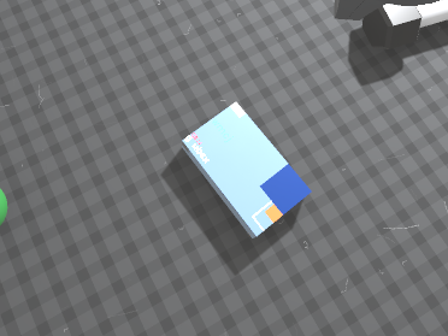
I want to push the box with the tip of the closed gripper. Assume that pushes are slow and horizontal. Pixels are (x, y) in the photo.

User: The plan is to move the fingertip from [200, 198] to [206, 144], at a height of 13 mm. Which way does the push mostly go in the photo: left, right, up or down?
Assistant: up

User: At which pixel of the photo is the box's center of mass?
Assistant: [244, 168]

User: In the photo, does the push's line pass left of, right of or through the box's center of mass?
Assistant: Left of it

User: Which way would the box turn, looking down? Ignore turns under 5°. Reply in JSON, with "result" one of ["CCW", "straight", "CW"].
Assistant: {"result": "CW"}
